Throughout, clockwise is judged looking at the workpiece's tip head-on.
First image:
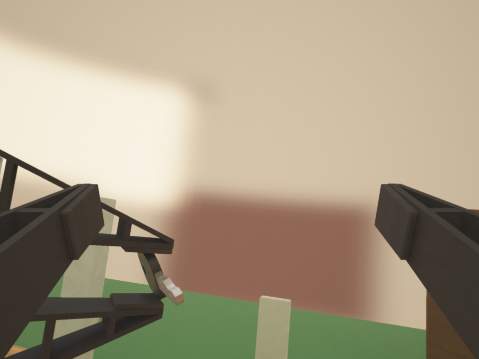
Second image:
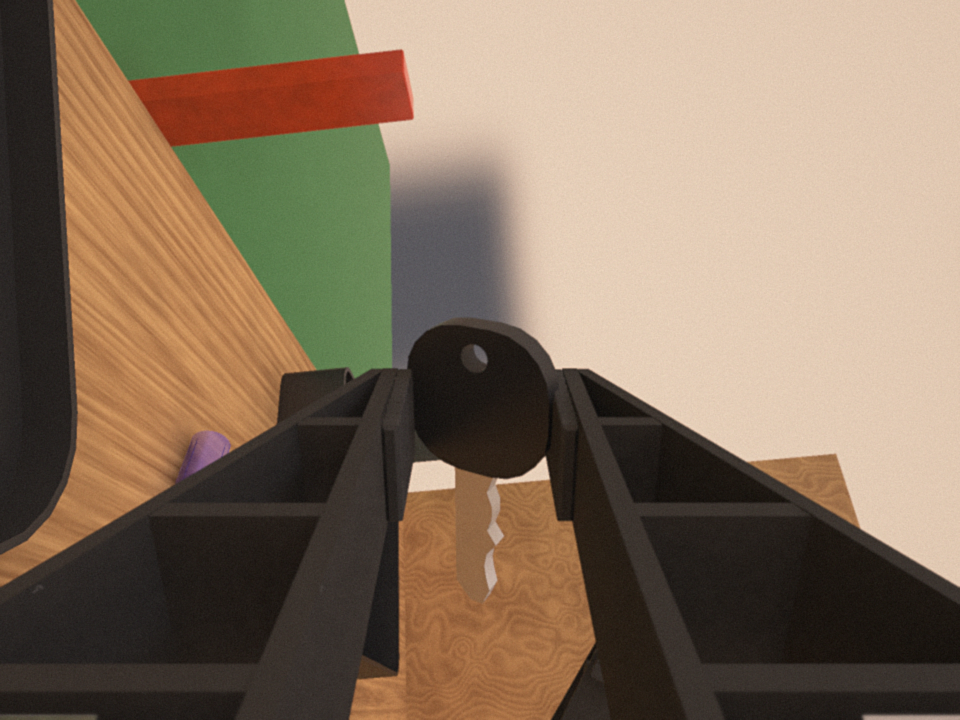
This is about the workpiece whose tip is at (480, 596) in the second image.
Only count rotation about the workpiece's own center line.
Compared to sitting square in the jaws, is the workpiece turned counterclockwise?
Yes
